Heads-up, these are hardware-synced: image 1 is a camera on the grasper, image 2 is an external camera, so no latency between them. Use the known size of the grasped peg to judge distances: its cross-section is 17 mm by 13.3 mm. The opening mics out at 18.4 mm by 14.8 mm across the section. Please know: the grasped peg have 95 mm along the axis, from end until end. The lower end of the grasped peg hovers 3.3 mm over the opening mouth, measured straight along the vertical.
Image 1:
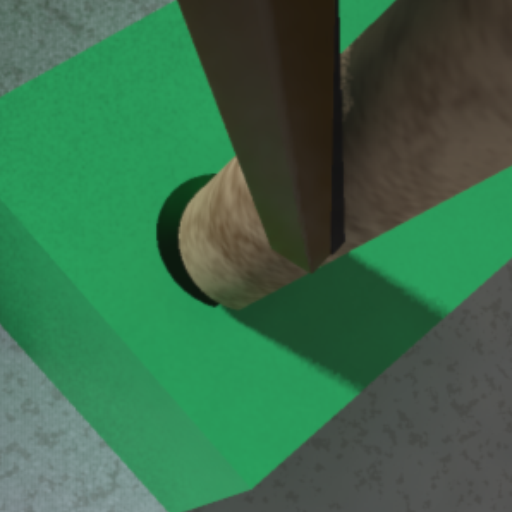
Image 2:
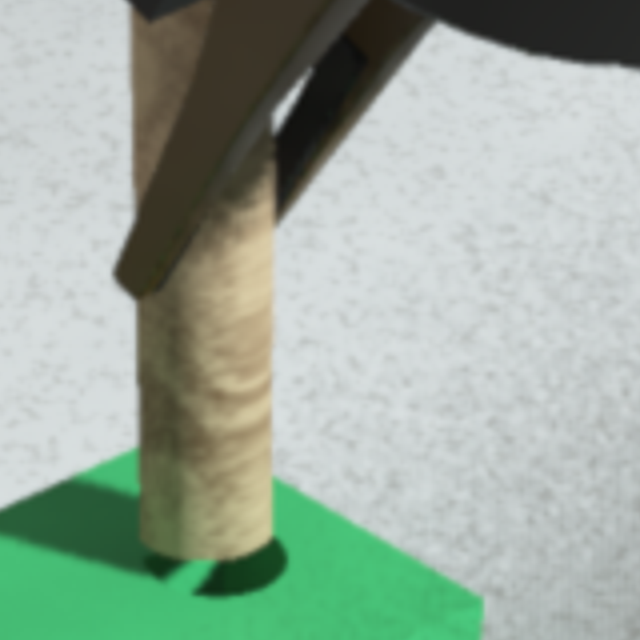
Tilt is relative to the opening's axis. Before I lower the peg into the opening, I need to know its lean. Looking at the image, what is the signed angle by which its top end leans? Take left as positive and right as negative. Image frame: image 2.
3°
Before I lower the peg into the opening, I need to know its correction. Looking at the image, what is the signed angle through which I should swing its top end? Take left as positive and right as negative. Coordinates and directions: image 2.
-3°
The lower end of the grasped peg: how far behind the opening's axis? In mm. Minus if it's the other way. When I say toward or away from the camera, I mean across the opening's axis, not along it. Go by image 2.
1.3
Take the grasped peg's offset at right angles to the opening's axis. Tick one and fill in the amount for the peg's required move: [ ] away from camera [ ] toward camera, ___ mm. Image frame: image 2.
Toward camera, 1.3 mm
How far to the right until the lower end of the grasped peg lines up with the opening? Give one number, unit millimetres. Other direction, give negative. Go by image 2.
1.4
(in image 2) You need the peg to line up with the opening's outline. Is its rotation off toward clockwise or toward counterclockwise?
It's off toward counterclockwise.
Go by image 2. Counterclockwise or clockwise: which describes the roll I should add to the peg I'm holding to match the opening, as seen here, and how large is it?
Clockwise, 9°.
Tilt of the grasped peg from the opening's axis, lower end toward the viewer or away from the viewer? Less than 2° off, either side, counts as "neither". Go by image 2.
Toward
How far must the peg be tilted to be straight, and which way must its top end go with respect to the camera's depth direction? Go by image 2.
5 degrees, top end toward the camera
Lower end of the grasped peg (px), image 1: [245, 245]
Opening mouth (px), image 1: [228, 241]
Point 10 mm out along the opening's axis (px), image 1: [250, 215]
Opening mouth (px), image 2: [214, 557]
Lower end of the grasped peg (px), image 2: [205, 529]
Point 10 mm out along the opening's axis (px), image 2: [217, 488]
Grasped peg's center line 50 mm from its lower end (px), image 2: [201, 148]
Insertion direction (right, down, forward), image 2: [-0.03, 0.76, 0.64]
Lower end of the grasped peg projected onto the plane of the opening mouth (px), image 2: [204, 551]
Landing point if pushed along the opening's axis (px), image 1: [238, 253]
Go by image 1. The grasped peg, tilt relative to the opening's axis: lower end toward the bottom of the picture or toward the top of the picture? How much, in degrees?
Up, 5°
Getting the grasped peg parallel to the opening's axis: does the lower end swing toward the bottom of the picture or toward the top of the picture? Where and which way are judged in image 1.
Down
